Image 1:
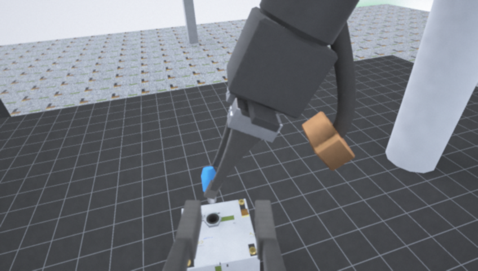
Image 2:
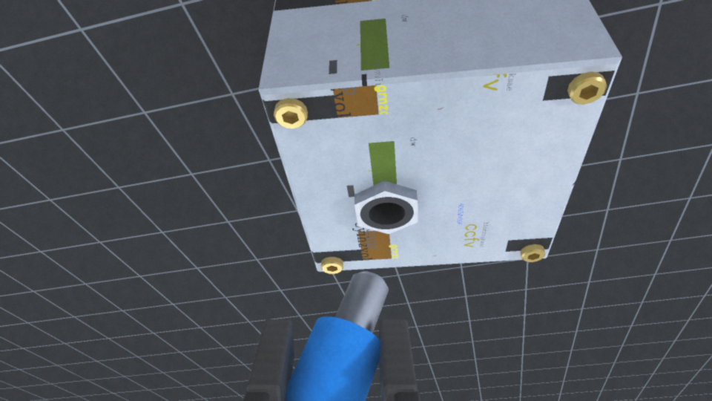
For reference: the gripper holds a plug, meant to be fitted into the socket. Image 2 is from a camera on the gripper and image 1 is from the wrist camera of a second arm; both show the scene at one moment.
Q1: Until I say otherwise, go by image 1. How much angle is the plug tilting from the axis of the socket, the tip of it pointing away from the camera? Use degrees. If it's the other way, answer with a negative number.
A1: -21

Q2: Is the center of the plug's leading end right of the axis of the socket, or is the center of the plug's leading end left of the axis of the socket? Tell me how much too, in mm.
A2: 2.0 mm right

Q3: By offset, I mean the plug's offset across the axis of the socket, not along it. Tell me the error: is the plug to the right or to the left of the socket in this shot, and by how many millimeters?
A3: To the right, 2.0 millimeters

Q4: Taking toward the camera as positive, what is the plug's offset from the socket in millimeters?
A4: -4.0 mm

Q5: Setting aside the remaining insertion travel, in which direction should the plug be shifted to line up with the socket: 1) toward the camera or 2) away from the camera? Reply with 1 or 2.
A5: 1
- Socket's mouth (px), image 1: (212, 218)
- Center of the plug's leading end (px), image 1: (212, 202)
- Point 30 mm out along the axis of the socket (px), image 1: (209, 198)
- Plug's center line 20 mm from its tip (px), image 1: (210, 183)
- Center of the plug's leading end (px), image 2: (372, 279)
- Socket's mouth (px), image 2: (386, 213)
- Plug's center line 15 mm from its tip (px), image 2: (347, 340)
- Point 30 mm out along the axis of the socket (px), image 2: (393, 326)
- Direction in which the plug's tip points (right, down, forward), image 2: [0.36, -0.75, 0.56]
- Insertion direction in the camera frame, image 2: [-0.01, -0.78, 0.63]
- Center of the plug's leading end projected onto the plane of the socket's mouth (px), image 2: (370, 210)
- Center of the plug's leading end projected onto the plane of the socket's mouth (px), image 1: (214, 215)

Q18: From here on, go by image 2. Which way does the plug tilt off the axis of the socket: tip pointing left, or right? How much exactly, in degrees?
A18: 21° right
